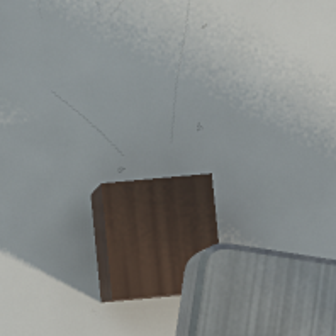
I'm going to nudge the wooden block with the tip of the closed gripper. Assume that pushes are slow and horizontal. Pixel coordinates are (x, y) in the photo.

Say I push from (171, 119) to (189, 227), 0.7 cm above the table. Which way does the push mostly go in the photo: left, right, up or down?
down

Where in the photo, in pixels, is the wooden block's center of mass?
(154, 240)

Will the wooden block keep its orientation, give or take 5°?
No
